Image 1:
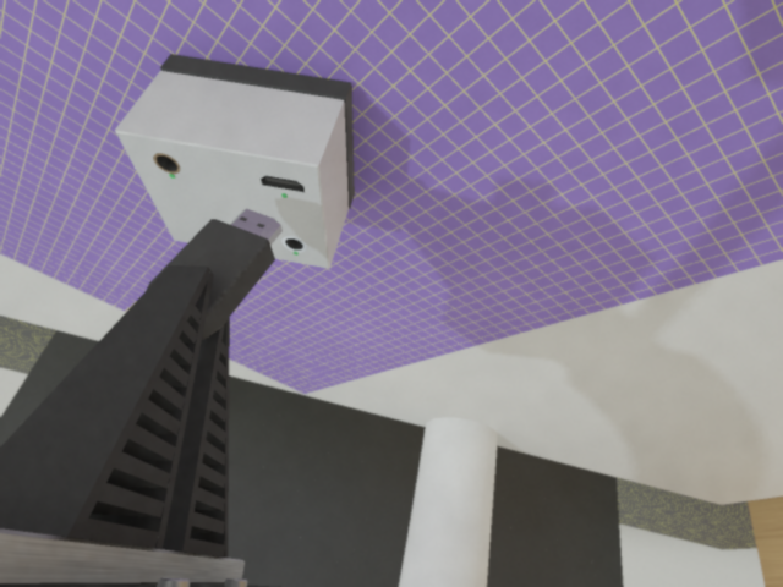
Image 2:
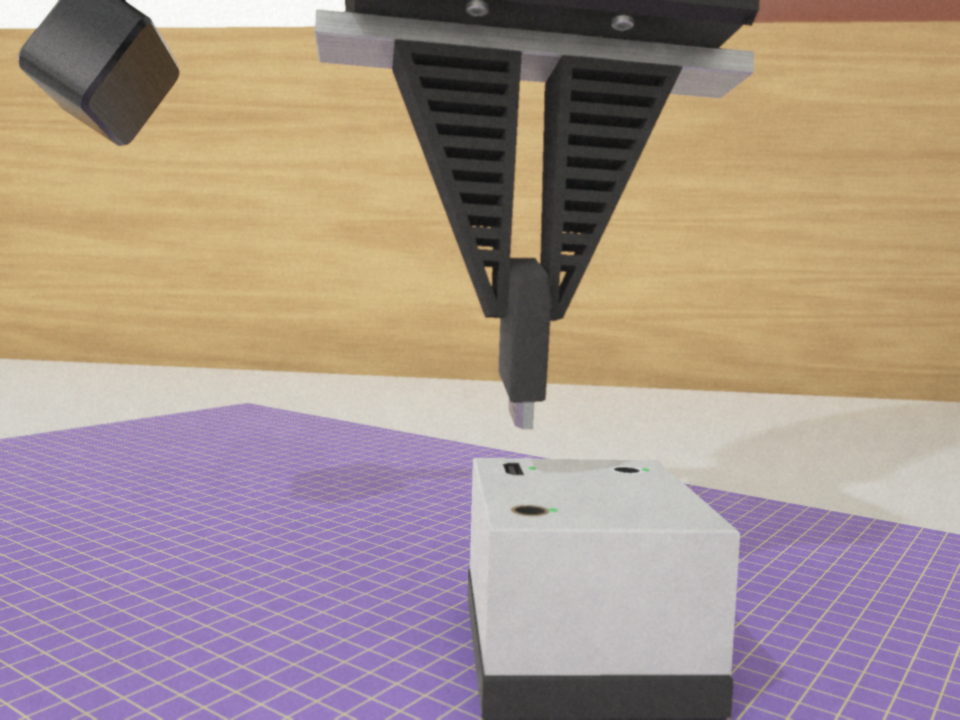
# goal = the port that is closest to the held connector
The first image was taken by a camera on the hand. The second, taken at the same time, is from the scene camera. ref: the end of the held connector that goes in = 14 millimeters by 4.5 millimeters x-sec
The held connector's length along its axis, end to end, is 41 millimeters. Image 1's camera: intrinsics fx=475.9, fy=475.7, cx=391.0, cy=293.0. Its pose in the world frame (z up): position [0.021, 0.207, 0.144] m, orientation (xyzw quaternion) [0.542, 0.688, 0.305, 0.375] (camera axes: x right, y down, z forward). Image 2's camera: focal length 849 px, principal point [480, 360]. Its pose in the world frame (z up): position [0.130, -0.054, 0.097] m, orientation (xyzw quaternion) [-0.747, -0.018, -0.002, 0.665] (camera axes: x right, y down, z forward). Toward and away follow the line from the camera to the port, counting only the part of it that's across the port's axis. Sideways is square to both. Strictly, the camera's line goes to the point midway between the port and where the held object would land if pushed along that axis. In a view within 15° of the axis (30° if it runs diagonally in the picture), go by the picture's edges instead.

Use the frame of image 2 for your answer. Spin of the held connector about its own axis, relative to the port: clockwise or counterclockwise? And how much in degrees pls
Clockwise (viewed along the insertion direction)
Counterclockwise, 4°
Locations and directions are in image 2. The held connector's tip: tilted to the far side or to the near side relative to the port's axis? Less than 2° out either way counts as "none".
Far side
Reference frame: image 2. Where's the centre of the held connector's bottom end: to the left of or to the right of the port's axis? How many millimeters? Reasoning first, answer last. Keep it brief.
Tip at [519, 418], port at [512, 468]
Gap along the axis ≈ 14.1 mm
Pushed straight in, it lands at [517, 470]
Its miss has a component of 5.0 px right
Scale that way ≈ 3.77 px/mm
Offset = 5.0 / 3.77 = 1.3 mm
=> Right, 1.3 mm
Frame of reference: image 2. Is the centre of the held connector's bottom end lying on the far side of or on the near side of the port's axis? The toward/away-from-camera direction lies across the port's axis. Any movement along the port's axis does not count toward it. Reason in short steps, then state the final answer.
Image 2: tip at [519, 418], port at [512, 468]
Image 1: tip at [262, 218], port at [282, 183]
Let g be the gap along the axis, d the offset away from image 2's camera, and s the offset to the right in image 2
s ≈ 1.3 mm
In image 2 it looks 13.3 mm out along the axis: 0.97 g + 0.24 d = 13.3
In image 1 it looks -1.3 mm across the axis (right is positive): 0.95 d + 0.3 s = -1.3
Solving: g = 14.2 mm, d = -1.8 mm
=> Near side
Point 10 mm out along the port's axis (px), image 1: [272, 206]
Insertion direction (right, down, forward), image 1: [0.18, -0.83, 0.53]
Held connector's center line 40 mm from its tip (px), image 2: [526, 271]
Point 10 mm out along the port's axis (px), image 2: [514, 431]
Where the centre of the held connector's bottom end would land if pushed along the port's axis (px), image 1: [276, 185]
